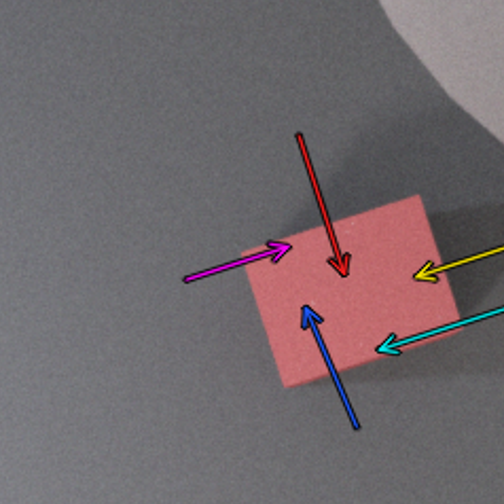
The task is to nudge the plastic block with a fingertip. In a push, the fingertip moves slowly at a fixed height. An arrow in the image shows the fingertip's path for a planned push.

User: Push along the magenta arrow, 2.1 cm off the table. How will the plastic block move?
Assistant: It slides, and turns clockwise by about 15° (seen from above).
